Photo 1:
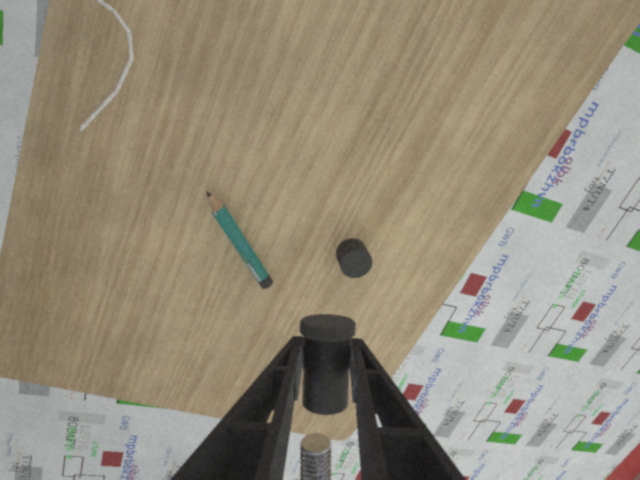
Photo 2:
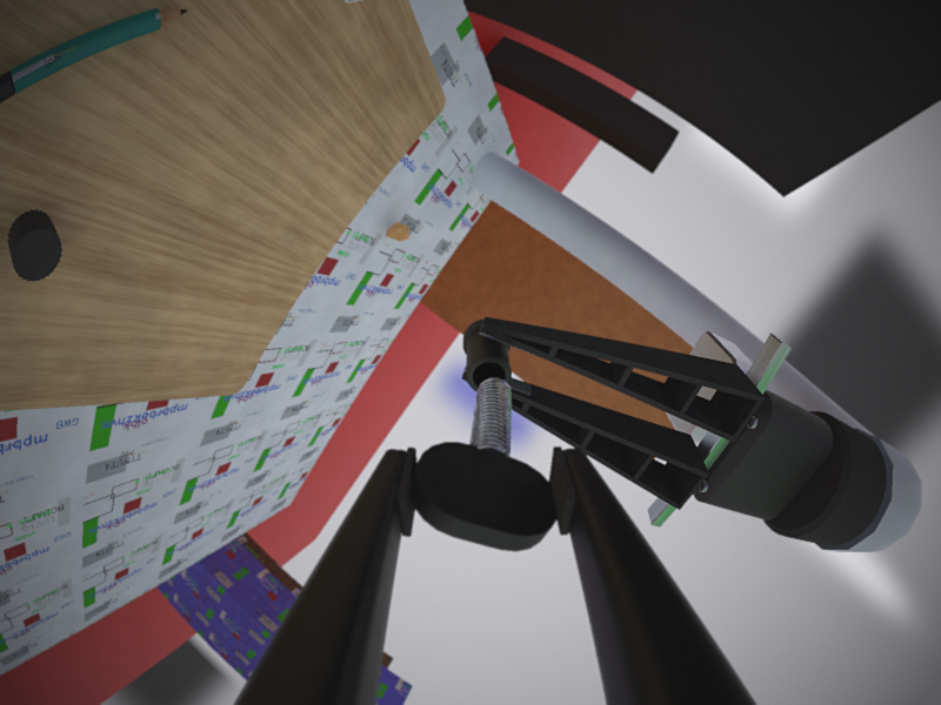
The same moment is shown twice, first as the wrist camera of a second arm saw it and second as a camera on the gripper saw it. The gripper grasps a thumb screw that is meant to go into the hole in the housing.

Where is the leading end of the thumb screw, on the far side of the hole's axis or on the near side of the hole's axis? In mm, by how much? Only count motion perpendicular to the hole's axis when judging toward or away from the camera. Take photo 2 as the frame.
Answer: 2 mm to the near side
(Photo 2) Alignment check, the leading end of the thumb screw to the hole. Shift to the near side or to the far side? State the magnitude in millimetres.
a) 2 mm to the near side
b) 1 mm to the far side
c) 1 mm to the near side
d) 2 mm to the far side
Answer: d
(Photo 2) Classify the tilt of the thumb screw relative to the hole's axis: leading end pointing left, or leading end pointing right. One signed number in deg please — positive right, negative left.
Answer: +5
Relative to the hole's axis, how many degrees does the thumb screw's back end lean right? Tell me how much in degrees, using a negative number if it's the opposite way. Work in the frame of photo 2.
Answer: -5
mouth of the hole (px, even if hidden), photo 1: (324, 404)
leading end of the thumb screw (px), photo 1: (315, 442)
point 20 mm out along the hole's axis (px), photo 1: (322, 468)
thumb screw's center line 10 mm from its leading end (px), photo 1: (315, 472)
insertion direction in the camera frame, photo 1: [0.04, -1.00, -0.02]
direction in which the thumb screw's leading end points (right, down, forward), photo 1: [0.01, -0.99, -0.11]
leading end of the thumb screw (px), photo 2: (494, 391)
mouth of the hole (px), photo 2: (489, 376)
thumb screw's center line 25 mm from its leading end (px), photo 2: (489, 448)
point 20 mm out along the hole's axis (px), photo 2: (491, 414)
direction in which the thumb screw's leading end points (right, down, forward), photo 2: [0.09, -0.46, 0.88]
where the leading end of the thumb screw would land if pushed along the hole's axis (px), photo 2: (492, 370)
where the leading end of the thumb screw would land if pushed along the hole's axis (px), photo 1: (317, 404)
